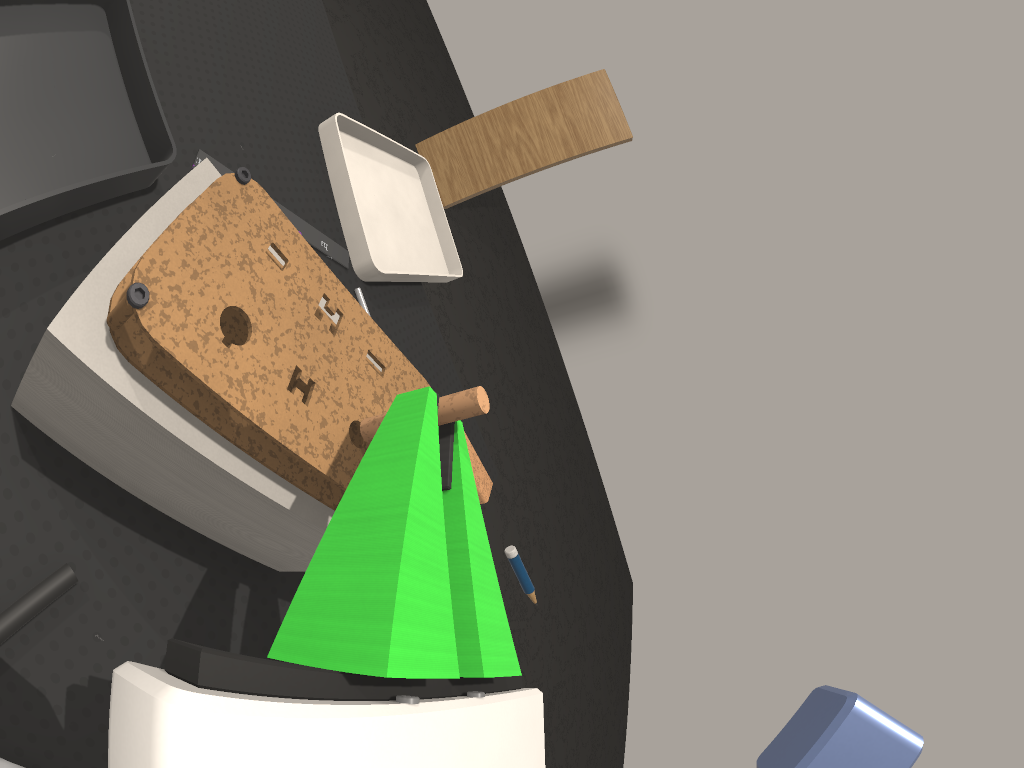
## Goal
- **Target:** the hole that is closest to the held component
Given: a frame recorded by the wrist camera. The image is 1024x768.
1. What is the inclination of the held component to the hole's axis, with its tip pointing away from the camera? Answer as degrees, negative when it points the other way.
0
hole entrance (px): (358, 434)
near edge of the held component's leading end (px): (360, 432)
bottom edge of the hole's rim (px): (362, 448)
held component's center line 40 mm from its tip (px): (468, 403)
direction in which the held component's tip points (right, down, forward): [-0.92, 0.25, 0.31]
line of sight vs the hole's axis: 51°
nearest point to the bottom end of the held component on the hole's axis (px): (367, 432)
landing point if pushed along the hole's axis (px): (359, 433)
